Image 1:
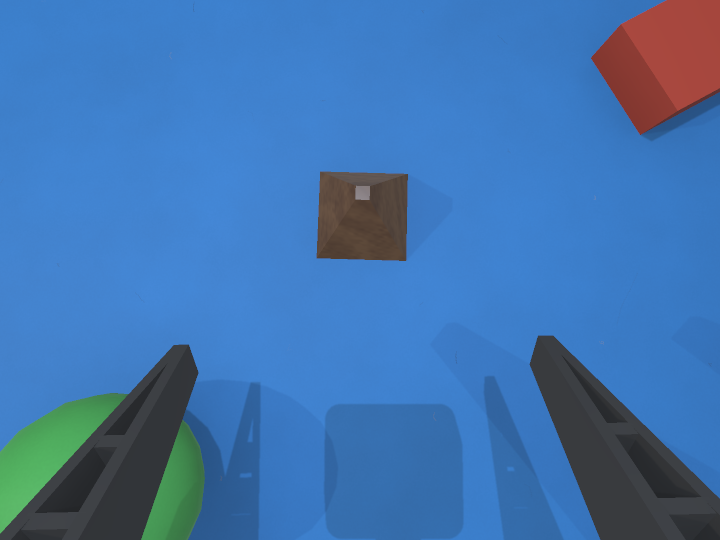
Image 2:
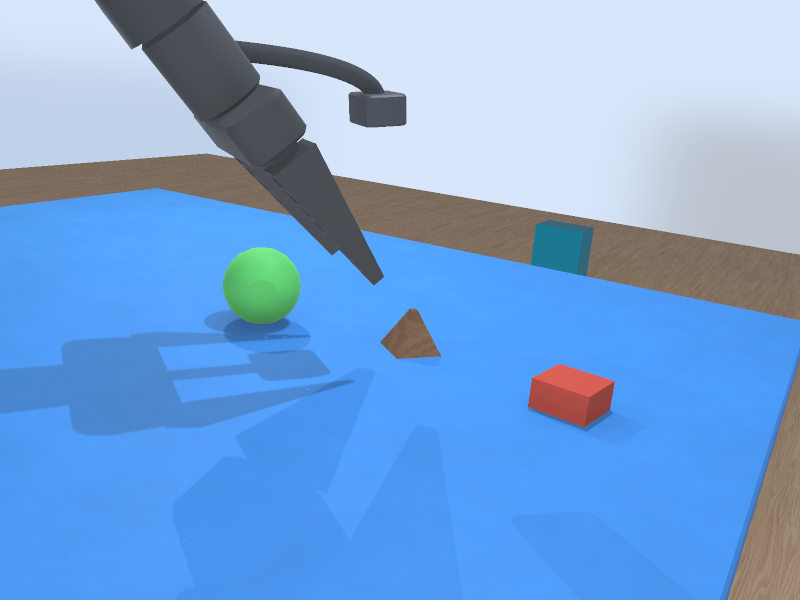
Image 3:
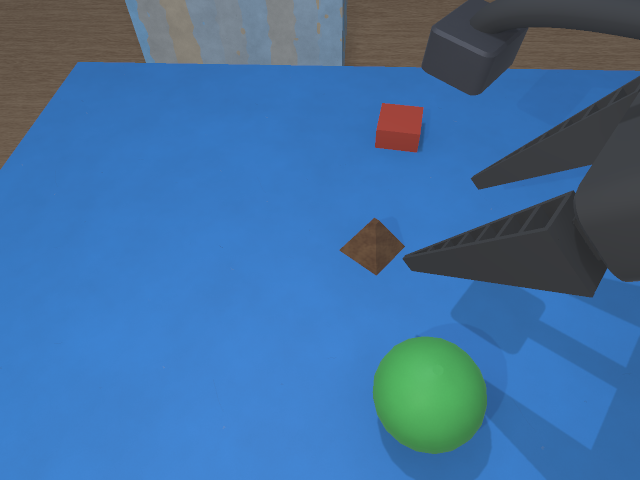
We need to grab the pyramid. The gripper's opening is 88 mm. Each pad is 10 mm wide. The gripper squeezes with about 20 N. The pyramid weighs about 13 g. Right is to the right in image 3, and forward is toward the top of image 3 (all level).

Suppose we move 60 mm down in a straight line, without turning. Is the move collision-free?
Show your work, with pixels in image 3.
Path of the gripper's tip: [444, 220] to [430, 270]
Height above the table: 76 mm to 17 mm
Nothing is in the way.
Answer: Yes
